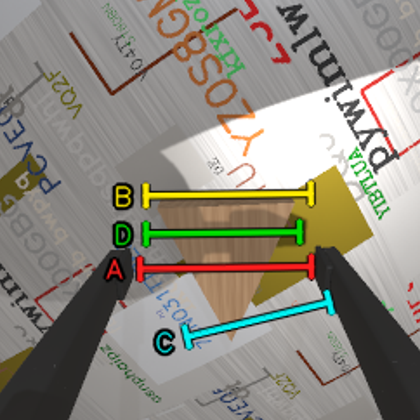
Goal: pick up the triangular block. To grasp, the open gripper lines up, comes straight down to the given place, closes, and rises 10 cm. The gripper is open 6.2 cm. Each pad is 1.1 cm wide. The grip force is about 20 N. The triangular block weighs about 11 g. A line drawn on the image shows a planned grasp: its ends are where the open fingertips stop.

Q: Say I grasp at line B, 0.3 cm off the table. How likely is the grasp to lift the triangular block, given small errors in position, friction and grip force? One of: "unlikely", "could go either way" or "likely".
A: likely
